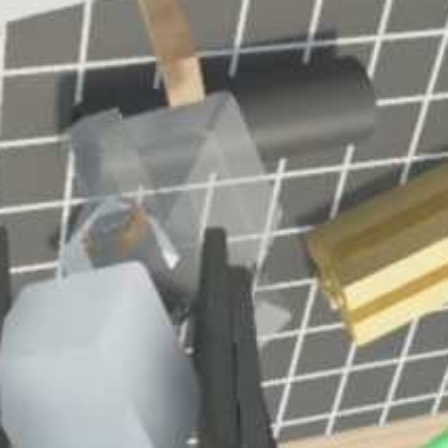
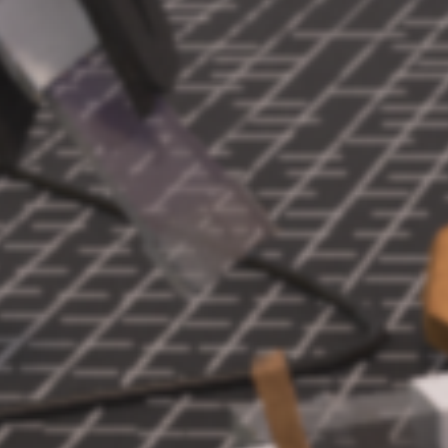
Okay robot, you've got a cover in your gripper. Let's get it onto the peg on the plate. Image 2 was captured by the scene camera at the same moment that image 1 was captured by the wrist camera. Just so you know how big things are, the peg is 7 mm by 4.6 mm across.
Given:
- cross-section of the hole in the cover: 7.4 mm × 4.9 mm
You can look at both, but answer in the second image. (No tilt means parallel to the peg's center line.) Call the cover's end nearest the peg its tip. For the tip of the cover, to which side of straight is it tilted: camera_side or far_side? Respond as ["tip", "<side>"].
["tip", "camera_side"]
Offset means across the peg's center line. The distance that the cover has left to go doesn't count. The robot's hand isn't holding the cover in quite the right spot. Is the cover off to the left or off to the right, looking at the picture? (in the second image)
It's off to the left.
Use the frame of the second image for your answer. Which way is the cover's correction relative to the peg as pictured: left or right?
Right
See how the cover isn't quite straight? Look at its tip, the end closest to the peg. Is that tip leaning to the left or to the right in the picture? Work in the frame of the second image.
Right
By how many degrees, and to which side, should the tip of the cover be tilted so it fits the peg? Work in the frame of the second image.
22.3° to the left
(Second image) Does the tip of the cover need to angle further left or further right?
Further left
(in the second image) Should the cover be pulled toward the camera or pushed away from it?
pushed
